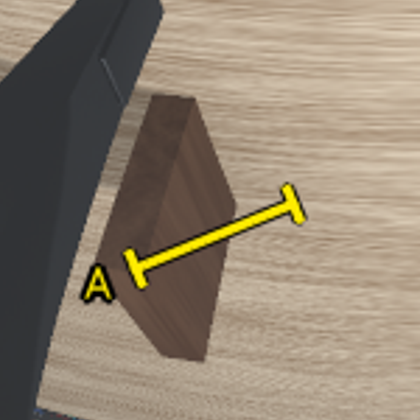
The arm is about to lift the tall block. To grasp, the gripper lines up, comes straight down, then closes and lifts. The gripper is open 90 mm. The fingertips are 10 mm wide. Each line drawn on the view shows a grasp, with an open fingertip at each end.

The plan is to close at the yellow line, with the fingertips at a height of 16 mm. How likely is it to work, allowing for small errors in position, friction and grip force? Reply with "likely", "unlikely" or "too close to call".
unlikely
